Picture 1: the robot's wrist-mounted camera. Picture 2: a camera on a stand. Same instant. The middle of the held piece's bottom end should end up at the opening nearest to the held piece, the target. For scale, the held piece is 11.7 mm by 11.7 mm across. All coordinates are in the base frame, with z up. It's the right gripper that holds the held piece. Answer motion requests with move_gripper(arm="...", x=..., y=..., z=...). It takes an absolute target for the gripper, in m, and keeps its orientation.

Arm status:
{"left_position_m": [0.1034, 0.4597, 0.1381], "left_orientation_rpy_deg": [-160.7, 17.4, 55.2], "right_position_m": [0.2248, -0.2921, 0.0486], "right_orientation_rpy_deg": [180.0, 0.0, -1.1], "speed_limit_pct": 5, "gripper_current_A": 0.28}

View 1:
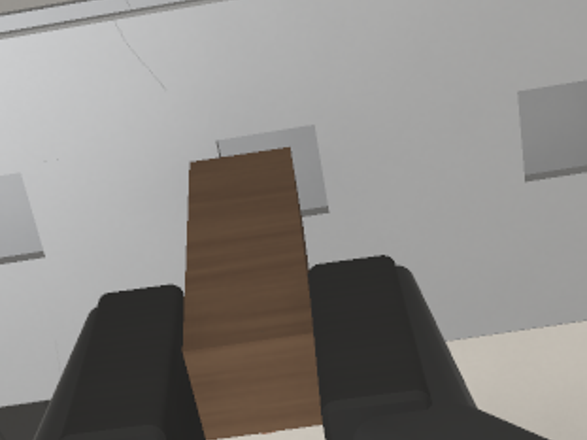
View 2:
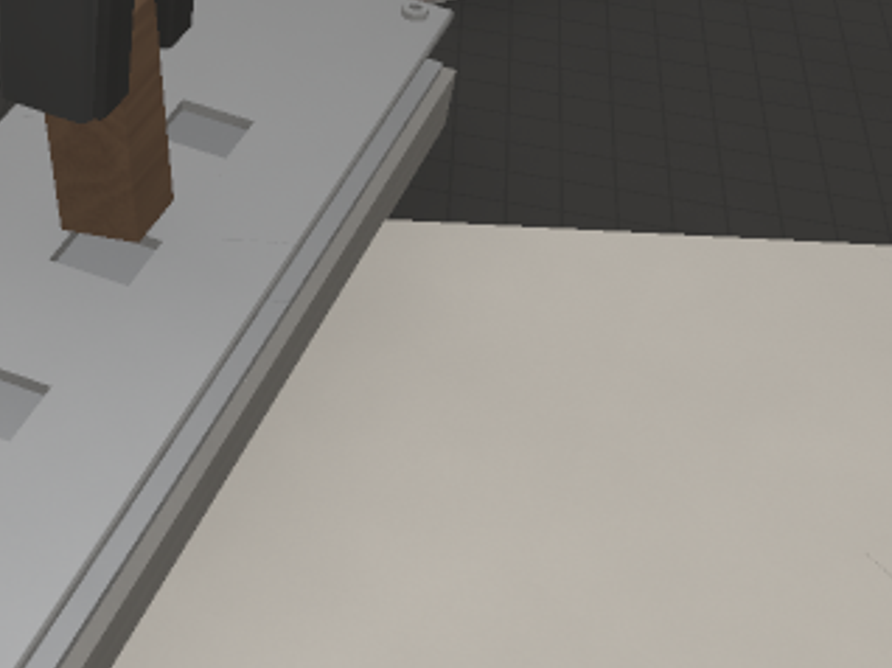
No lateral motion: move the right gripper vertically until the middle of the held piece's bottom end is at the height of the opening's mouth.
move_gripper(arm="right", x=0.2248, y=-0.2921, z=0.0446)
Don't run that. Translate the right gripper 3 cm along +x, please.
move_gripper(arm="right", x=0.2548, y=-0.2921, z=0.0486)
